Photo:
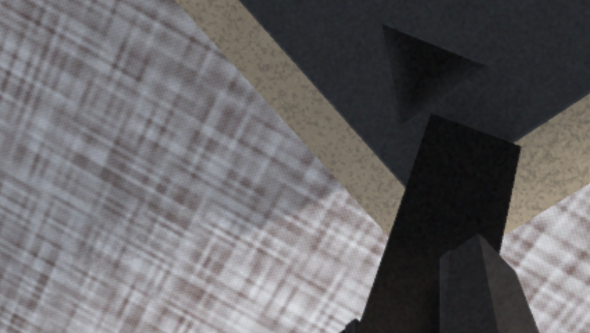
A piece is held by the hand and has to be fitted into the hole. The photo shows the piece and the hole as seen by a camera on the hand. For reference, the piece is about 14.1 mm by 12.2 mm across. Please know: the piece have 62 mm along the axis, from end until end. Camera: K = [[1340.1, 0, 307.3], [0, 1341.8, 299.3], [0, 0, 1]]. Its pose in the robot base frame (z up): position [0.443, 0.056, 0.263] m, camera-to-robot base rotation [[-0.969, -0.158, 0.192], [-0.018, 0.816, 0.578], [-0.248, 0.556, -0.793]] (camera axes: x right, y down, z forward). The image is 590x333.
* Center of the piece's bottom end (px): (466, 152)
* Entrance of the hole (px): (422, 73)
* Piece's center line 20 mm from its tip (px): (448, 219)
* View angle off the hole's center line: 27°
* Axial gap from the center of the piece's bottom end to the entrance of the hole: 1.3 mm
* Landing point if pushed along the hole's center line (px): (468, 148)
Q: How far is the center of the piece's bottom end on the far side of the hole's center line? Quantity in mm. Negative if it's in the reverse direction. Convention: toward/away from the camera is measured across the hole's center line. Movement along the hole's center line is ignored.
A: 9.0
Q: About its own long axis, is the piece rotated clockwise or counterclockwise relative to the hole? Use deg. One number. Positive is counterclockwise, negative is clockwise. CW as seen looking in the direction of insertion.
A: 1
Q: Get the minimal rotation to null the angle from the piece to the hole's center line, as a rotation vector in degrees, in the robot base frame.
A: [-2, 2, 0]
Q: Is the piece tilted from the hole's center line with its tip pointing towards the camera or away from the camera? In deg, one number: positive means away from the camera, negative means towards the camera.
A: 2
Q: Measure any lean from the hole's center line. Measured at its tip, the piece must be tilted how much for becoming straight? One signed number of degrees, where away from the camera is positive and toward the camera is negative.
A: -2°
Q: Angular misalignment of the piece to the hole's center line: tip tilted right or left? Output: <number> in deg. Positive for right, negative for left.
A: -1
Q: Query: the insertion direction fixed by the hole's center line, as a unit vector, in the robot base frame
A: [0.00, 0.00, -1.00]
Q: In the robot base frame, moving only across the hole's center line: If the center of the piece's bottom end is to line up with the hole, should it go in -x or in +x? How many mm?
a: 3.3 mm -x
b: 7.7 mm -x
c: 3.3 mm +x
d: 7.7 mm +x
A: d
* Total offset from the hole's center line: 13.5 mm
